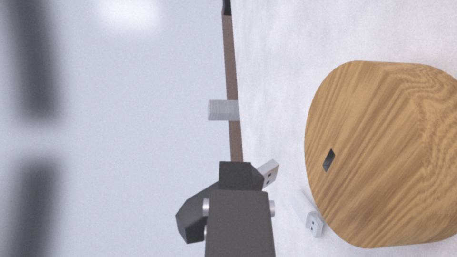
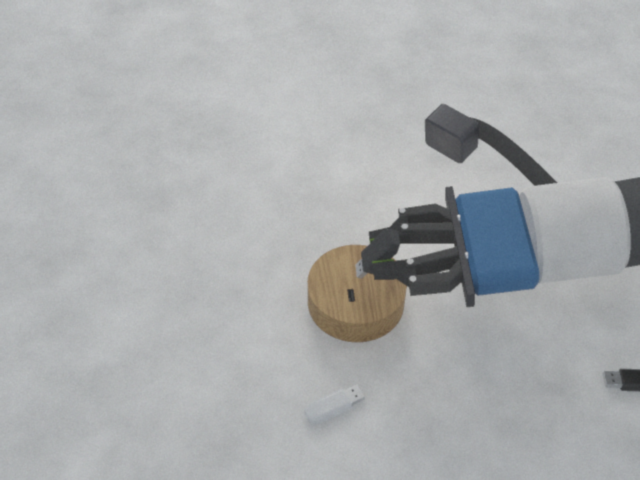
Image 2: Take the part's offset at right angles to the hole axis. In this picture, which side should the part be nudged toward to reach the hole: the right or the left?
It should be nudged toward the left.

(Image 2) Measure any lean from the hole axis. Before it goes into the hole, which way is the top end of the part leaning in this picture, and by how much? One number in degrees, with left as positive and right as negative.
-31°

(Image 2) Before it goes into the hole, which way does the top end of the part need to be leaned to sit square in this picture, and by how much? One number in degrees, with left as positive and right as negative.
31°
